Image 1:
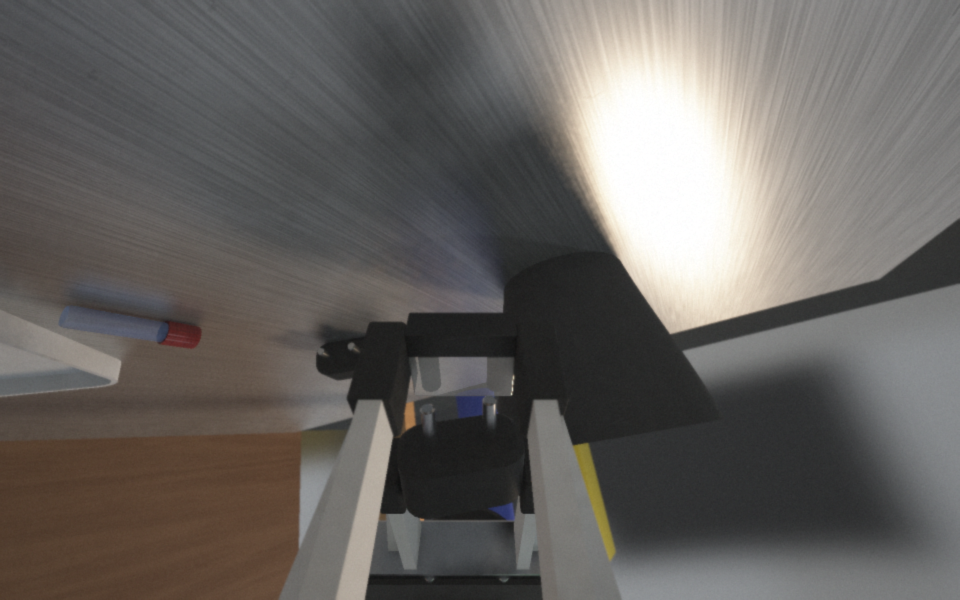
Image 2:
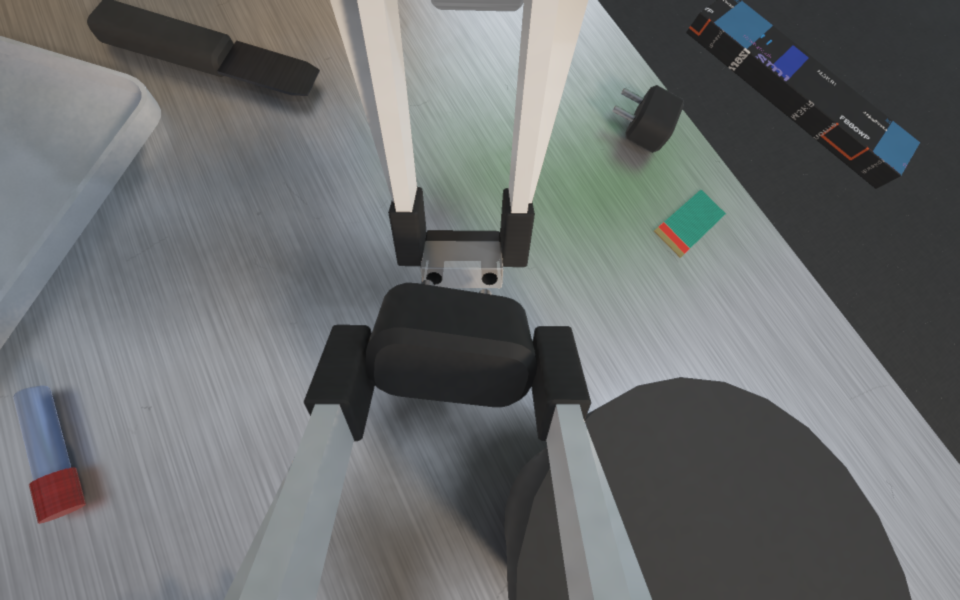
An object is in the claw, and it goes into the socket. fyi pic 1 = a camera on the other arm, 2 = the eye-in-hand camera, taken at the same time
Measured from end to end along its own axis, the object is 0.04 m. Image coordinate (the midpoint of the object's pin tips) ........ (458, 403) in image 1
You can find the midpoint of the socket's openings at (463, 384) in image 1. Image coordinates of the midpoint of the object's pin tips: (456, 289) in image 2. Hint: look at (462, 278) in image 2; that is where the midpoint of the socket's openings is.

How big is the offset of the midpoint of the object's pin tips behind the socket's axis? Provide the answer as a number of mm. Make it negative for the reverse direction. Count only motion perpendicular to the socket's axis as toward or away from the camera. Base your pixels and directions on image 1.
-1.4
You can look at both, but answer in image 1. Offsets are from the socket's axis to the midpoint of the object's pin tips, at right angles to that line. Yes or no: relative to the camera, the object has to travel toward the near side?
No
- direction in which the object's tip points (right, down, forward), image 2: [-0.03, -0.55, 0.84]
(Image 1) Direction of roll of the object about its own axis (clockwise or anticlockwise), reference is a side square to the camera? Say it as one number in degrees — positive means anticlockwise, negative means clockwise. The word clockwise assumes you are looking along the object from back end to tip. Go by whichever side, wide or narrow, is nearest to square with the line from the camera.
-5
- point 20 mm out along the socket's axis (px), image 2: (460, 319)
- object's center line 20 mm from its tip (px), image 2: (454, 326)
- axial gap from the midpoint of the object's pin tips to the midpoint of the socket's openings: 7.4 mm
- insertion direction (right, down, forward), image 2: [-0.01, -0.67, 0.74]
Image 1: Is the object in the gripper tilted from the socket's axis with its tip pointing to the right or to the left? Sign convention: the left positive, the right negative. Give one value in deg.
0
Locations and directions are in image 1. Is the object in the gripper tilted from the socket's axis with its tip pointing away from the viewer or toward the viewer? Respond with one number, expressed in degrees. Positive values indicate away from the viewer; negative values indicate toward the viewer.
+9
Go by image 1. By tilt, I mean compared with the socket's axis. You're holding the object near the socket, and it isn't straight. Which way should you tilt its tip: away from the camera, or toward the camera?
toward
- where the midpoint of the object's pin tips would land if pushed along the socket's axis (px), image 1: (457, 388)
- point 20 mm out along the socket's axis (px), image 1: (465, 423)
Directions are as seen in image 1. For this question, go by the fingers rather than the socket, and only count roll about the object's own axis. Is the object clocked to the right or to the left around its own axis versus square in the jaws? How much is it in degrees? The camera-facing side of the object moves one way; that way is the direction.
10° right
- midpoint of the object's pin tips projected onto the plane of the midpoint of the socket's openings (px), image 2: (456, 275)
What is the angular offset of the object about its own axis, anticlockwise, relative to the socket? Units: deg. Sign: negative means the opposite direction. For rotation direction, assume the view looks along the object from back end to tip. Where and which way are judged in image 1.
-10
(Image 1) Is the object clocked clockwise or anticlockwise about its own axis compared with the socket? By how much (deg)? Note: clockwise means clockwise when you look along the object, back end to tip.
10° clockwise
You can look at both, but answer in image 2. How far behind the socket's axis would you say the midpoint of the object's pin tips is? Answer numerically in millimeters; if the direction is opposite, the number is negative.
-1.4
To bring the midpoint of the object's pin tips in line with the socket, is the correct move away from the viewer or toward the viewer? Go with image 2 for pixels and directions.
away
